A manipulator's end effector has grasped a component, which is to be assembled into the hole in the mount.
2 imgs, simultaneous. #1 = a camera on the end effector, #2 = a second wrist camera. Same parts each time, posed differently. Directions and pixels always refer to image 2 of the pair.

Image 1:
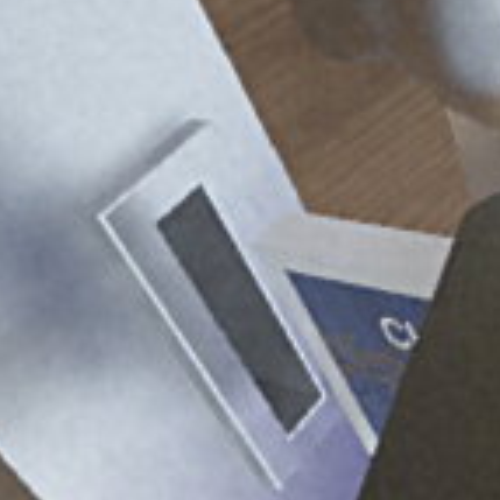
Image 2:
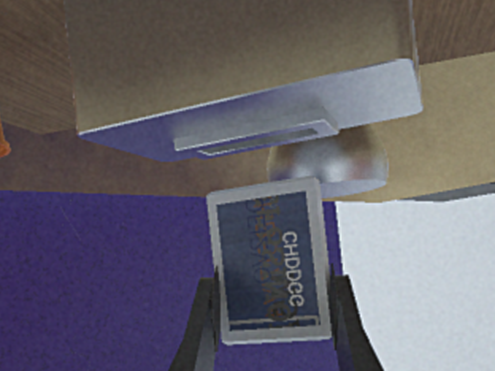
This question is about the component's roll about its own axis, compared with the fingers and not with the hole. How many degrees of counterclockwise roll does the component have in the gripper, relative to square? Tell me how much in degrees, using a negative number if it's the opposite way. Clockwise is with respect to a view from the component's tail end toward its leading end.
19
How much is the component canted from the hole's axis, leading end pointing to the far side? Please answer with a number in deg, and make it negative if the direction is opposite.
0
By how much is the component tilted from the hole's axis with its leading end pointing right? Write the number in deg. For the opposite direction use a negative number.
0
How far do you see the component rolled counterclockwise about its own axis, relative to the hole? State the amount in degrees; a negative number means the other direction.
0
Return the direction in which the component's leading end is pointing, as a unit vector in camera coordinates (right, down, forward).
[-0.11, -0.99, 0.02]

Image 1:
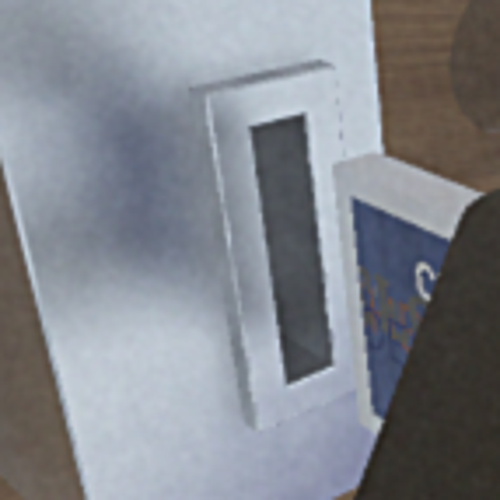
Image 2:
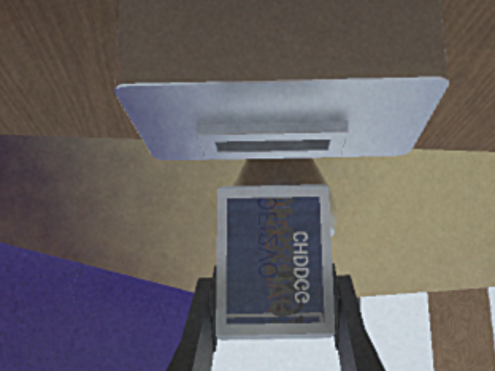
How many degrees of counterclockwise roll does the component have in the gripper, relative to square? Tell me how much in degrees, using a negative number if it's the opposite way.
0
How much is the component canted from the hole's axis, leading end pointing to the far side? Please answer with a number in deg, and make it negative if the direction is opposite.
0
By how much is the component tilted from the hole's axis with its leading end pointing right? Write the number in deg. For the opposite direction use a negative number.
0
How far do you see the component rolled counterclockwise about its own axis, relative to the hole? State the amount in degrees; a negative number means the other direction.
0
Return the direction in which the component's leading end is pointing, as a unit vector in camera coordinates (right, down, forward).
[-0.02, -0.97, 0.23]

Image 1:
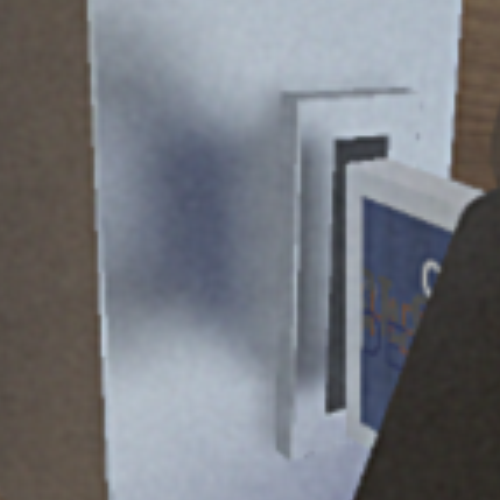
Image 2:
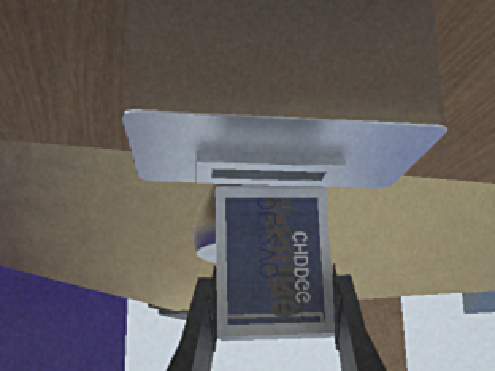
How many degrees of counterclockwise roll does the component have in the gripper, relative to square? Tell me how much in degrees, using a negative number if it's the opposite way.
-8
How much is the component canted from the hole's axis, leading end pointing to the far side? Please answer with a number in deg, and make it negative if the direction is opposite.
0
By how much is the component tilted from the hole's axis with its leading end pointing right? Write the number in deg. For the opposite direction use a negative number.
-1
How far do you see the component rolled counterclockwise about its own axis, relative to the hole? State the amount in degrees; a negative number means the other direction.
2
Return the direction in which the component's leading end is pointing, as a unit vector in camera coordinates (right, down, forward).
[-0.04, -0.97, 0.22]

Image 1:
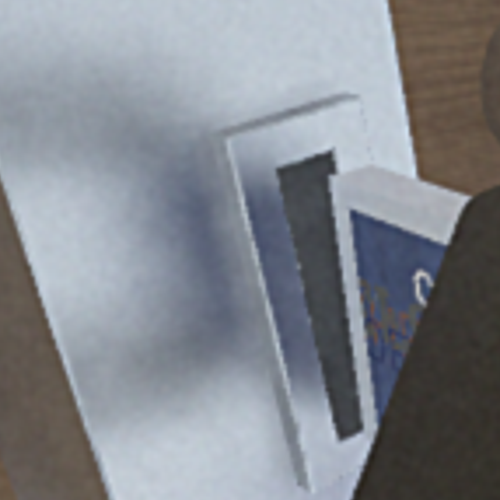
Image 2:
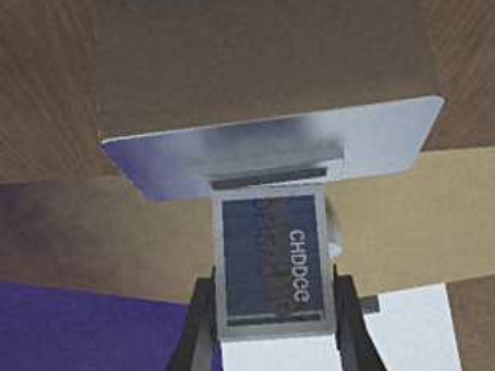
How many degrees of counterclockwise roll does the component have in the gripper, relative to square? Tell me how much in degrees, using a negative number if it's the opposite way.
0
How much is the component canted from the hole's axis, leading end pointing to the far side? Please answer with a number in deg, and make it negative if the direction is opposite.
0
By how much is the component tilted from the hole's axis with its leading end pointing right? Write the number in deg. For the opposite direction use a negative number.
3
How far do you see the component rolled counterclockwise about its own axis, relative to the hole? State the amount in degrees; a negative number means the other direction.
-3
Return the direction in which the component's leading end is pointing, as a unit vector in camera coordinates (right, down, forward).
[-0.07, -0.97, 0.23]
